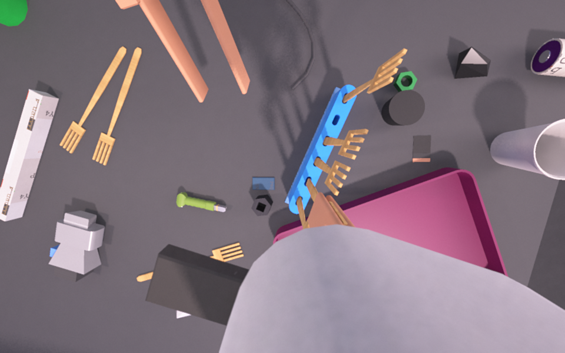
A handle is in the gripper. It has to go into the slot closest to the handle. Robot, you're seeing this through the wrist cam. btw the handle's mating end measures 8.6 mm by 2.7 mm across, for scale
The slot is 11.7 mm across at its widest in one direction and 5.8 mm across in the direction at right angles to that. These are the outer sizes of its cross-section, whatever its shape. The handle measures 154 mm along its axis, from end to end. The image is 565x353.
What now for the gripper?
Turn the handle 5° clockwise, as seen from its tail end. Then push it straight in.

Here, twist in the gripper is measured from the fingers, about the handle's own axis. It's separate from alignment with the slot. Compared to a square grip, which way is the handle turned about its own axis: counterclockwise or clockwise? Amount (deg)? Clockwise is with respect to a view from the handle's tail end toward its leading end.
Hard to tell from this view: probably between 17° clockwise and 13° counterclockwise. I'd look again from closer, or from another side.
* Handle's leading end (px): (307, 181)
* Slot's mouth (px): (307, 181)
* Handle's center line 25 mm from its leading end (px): (310, 186)
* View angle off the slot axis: 11°
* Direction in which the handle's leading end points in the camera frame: [0.01, -0.16, 0.99]
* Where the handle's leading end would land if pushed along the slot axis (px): (307, 181)
